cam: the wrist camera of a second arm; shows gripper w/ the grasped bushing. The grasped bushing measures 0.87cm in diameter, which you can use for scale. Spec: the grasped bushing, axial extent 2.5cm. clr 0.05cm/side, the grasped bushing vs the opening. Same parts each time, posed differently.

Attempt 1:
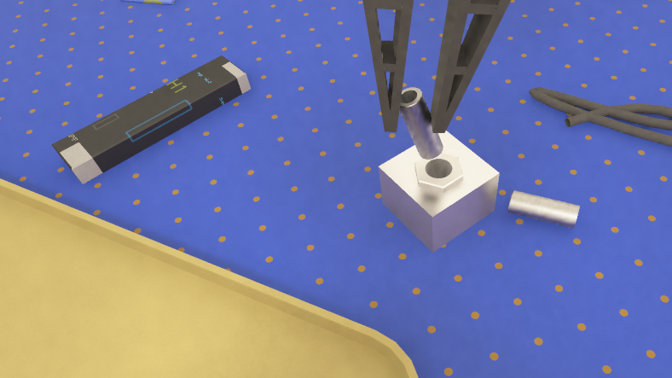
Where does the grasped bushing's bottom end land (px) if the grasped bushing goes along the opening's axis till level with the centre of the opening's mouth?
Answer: [431, 167]

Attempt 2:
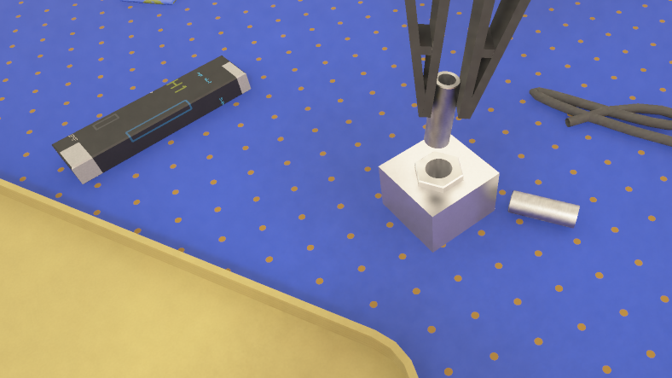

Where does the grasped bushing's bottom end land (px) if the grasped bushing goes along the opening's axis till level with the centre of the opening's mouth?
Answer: [436, 164]
